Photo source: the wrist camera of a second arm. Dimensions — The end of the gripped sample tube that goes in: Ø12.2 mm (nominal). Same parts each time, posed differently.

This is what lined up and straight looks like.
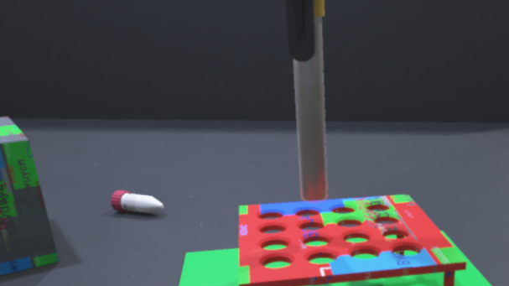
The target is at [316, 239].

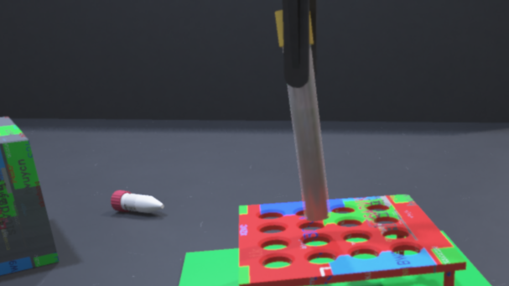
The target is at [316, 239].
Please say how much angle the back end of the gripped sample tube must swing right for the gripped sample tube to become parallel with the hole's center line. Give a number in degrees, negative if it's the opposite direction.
4
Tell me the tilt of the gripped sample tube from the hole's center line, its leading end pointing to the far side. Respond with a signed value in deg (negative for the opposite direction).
-7
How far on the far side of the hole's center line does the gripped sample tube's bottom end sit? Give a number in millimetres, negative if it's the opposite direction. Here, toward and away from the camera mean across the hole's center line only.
4.5
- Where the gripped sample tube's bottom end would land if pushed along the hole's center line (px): [318, 235]

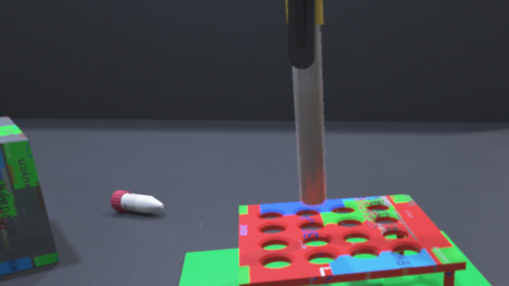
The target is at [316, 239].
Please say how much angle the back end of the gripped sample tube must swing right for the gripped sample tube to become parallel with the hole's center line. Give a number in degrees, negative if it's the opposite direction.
0
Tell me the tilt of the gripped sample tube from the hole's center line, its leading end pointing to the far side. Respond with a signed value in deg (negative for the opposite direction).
0
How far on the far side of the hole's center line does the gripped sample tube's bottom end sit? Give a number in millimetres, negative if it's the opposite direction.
2.6
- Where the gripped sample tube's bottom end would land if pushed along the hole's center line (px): [315, 237]

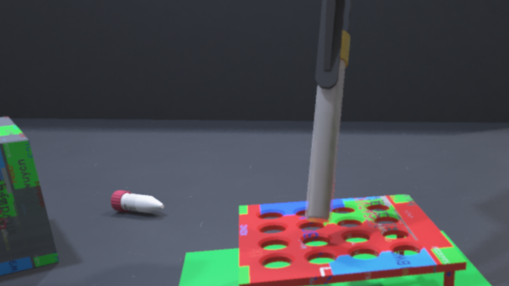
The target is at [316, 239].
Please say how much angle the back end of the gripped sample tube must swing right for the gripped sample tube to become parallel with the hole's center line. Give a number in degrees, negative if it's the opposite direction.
-8
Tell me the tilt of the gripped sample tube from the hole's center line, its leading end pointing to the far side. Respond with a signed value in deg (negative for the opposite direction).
-31
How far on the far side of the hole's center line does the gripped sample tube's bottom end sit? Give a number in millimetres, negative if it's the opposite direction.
-1.9
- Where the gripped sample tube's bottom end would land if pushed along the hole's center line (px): [318, 240]

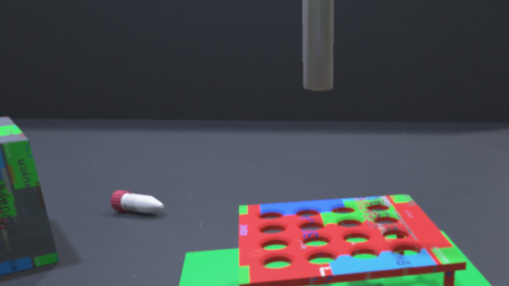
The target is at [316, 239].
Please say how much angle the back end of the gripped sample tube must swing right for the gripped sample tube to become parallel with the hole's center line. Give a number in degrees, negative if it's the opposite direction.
-2
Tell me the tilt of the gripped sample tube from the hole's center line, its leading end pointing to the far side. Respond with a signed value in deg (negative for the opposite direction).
-1
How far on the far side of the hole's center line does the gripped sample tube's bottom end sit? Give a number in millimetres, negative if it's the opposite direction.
-1.4
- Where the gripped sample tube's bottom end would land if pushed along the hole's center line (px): [324, 240]

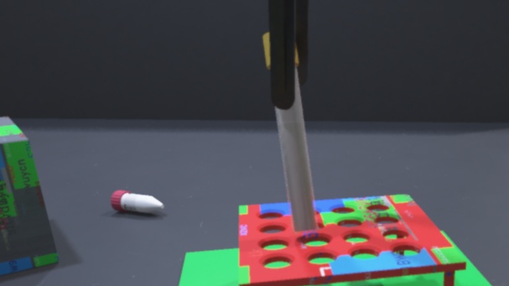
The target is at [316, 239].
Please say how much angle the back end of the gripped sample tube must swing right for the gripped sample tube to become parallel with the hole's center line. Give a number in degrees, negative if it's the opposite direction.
5
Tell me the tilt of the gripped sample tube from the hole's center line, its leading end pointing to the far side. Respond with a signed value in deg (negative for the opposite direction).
-21
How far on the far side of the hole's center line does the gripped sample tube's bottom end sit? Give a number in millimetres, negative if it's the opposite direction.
0.7
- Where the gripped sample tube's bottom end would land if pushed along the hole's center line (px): [306, 239]

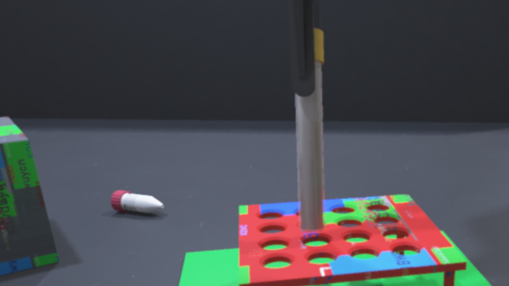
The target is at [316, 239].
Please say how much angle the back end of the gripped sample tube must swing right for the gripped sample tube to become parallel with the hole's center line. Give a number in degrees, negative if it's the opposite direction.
-1
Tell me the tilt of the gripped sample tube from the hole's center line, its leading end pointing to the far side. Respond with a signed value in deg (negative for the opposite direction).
-20
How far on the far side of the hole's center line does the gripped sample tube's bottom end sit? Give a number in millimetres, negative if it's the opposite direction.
0.4
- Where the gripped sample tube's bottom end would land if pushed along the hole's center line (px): [312, 239]

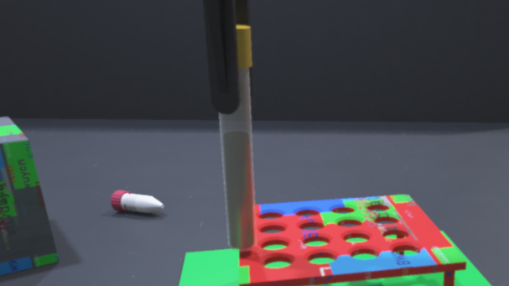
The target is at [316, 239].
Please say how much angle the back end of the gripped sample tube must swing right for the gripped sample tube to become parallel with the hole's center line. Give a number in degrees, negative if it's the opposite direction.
-3
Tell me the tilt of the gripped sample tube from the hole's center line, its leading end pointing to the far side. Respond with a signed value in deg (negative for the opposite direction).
4
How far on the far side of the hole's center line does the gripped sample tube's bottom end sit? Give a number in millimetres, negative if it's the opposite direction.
-9.1
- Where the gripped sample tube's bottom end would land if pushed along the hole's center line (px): [243, 252]
